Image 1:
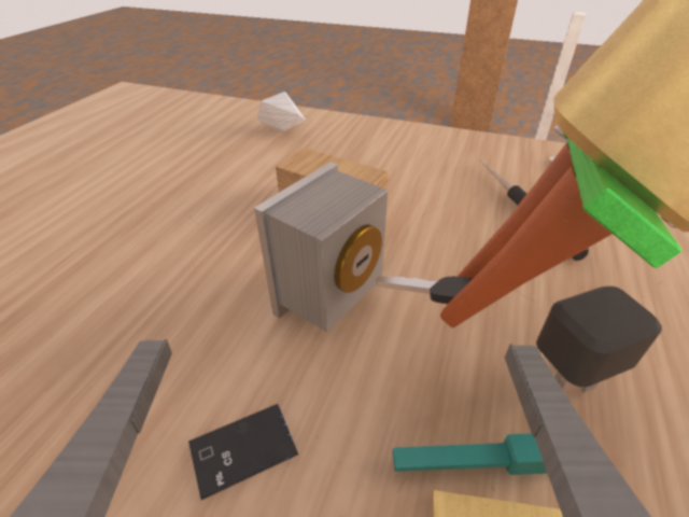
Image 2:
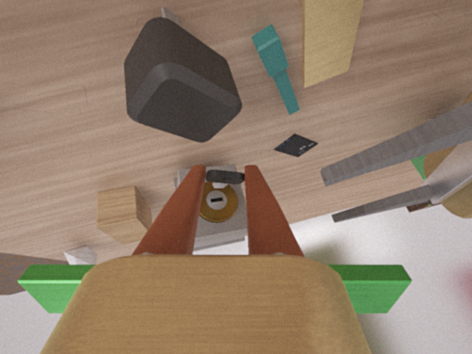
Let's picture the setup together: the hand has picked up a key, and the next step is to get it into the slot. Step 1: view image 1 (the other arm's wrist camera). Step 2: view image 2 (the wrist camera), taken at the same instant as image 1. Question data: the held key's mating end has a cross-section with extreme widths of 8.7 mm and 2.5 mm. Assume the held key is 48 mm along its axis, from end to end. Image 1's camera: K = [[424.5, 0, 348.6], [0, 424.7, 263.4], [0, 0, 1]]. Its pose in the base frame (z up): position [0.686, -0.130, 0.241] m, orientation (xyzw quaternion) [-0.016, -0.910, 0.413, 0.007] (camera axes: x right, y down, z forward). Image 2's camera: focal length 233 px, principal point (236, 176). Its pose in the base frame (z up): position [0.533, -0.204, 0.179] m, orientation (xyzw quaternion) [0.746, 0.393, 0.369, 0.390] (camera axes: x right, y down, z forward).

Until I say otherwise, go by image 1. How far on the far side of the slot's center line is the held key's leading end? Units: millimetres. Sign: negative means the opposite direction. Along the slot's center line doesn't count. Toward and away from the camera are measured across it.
5
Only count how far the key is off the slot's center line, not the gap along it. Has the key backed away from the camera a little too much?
Yes
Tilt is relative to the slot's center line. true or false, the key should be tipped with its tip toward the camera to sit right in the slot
true
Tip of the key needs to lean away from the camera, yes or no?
No
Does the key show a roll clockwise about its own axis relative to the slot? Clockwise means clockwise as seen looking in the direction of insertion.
Yes
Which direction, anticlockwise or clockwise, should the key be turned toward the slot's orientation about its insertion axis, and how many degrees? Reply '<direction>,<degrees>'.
anticlockwise,14
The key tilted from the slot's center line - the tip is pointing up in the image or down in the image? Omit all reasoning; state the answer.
Down
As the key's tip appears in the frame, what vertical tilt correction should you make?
Tip tilted up
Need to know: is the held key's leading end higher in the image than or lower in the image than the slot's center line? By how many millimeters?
Lower, 5 mm
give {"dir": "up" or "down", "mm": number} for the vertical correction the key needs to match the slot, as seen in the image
{"dir": "up", "mm": 5}
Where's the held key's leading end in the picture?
(377, 279)
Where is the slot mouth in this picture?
(362, 260)
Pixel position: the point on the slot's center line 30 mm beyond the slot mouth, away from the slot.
(421, 289)
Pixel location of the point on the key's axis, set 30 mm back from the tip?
(440, 288)
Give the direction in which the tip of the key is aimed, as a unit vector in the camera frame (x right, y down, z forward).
[-0.81, -0.09, 0.58]
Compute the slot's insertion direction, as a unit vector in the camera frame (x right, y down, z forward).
[-0.80, -0.40, 0.46]
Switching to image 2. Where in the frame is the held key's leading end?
(216, 186)
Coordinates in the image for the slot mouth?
(216, 199)
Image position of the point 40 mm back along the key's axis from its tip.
(225, 176)
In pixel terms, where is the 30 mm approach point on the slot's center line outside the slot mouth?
(224, 180)
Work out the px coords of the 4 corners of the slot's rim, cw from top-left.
(210, 198), (222, 197), (223, 200), (211, 202)
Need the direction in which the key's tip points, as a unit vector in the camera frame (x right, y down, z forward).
[-0.20, 0.16, 0.97]
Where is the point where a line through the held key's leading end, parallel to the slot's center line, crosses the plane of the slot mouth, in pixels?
(214, 191)
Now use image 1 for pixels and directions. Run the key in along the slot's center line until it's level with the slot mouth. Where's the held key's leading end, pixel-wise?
(362, 272)
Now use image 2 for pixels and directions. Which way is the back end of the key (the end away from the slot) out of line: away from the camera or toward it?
Toward it
